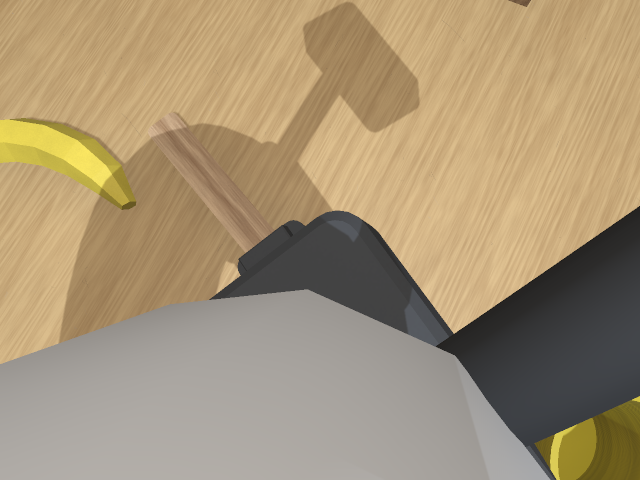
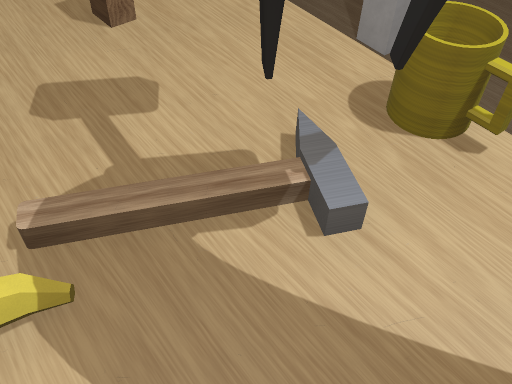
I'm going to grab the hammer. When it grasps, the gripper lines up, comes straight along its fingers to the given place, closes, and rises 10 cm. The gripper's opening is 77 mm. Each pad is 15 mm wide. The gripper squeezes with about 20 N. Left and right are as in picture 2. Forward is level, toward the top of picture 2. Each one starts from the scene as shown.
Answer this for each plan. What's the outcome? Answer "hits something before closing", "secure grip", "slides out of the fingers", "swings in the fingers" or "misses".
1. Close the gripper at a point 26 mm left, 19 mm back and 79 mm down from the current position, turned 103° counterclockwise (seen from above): hits something before closing
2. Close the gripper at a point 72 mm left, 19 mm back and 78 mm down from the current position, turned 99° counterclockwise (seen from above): swings in the fingers
